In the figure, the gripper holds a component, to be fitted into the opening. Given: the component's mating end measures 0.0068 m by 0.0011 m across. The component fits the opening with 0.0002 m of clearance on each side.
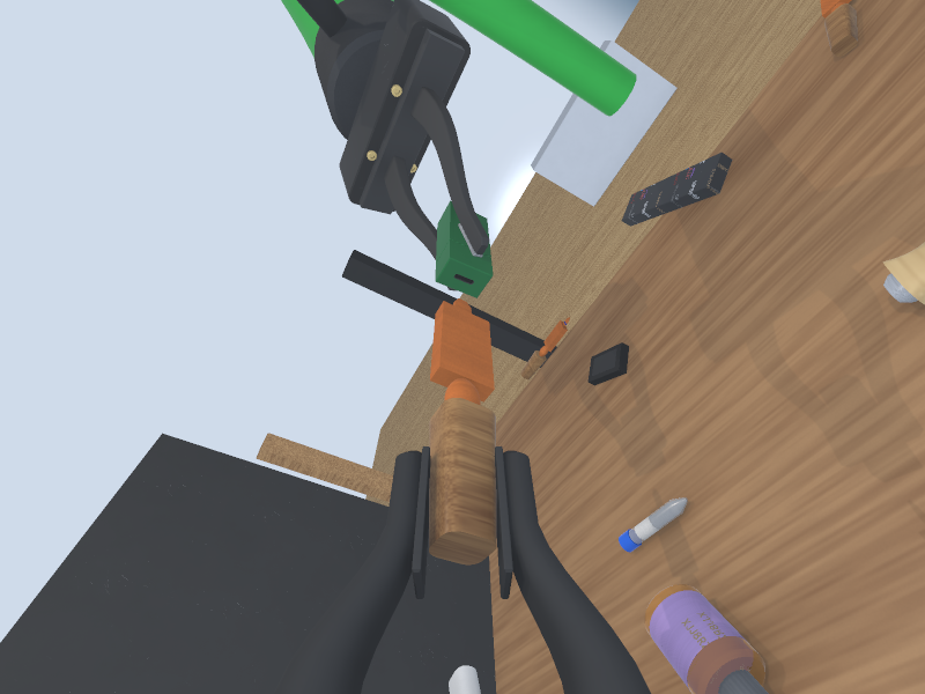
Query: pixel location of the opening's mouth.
(464, 279)
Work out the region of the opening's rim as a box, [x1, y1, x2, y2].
[454, 274, 473, 284]
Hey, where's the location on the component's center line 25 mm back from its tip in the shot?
(462, 343)
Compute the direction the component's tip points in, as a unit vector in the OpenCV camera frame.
[0.00, -0.62, 0.78]
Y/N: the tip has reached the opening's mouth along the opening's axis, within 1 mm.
No
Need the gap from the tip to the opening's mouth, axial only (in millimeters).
10.4
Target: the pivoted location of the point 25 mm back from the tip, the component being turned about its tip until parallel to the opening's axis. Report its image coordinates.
(463, 351)
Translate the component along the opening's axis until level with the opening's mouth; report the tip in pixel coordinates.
(462, 282)
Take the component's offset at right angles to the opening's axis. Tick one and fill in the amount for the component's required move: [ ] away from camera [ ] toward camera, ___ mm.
Toward camera, 1.5 mm
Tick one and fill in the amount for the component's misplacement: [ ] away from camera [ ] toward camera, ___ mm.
Away from camera, 1.5 mm
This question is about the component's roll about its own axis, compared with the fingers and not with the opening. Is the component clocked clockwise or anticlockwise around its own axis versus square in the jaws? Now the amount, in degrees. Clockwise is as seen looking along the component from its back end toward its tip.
29 degrees clockwise
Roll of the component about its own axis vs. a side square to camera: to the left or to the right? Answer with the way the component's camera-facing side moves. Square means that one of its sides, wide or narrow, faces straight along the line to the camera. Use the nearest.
Right
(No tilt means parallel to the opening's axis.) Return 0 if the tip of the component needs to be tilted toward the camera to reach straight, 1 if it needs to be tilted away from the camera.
0
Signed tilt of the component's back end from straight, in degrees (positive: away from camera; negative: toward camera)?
-8°
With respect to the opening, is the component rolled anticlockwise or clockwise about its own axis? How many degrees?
1 degree clockwise
